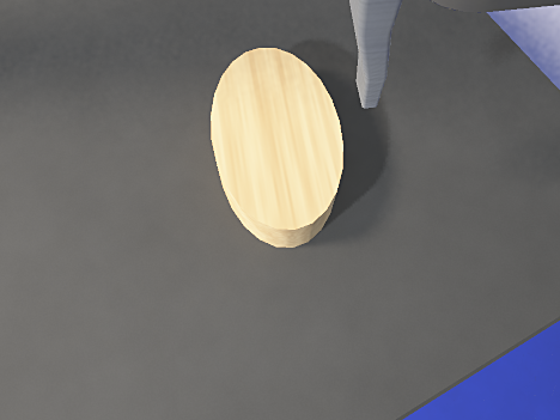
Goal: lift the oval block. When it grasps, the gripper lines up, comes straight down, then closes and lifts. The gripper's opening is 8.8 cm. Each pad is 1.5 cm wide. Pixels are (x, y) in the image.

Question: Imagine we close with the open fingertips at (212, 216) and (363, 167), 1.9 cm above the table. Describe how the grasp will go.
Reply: It's held firmly, and lifts cleanly.
